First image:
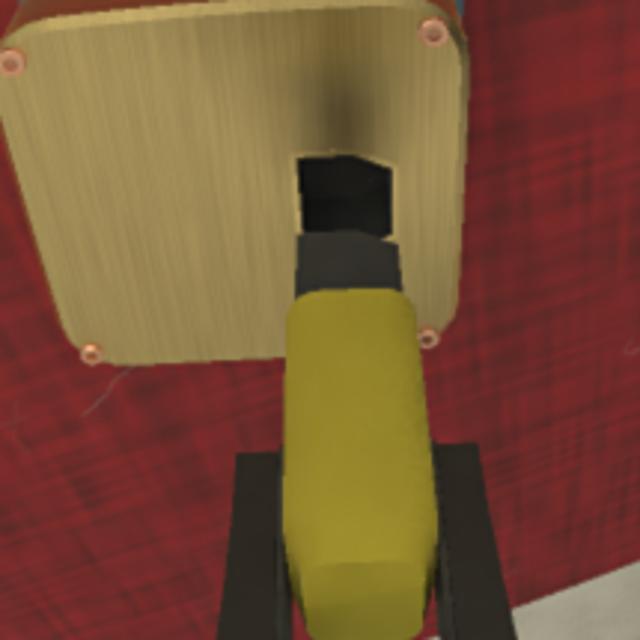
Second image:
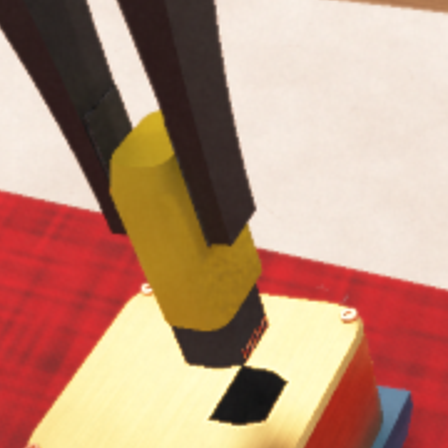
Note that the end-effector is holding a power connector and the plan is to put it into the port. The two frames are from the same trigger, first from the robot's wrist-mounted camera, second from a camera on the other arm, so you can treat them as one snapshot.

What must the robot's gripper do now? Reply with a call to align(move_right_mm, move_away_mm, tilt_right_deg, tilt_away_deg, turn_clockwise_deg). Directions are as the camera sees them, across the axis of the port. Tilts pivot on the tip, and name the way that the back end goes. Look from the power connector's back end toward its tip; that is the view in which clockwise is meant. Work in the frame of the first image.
align(0.0, 0.2, 0, 0, 0)
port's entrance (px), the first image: (346, 204)
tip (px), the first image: (349, 279)
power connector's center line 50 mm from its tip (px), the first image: (362, 575)
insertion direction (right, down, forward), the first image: [-0.04, -0.76, 0.65]
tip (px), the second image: (231, 341)
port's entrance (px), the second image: (250, 396)
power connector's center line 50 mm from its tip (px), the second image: (162, 155)
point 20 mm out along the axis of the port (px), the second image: (228, 336)
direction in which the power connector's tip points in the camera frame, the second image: [0.25, 0.63, 0.73]
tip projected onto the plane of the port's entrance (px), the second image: (251, 396)
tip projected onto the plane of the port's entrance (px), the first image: (346, 203)
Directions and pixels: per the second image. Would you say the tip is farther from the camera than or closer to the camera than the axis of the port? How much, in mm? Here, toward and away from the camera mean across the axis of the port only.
farther, 0.1 mm
